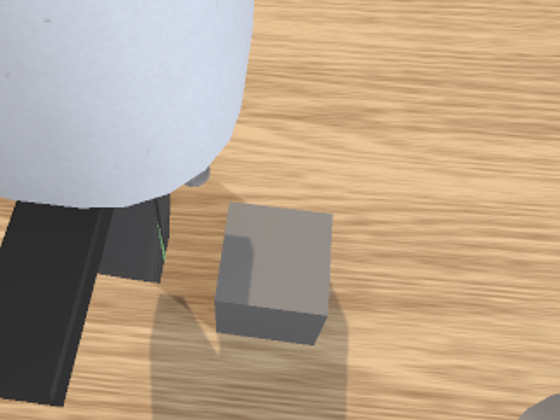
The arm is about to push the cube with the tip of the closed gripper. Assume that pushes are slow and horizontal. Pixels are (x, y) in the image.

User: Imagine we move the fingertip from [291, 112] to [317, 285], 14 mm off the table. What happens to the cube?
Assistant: It slides, and turns clockwise by about 55° (seen from above).

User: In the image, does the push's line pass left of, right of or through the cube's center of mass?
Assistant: Right of it

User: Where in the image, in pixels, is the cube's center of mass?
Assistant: [272, 275]
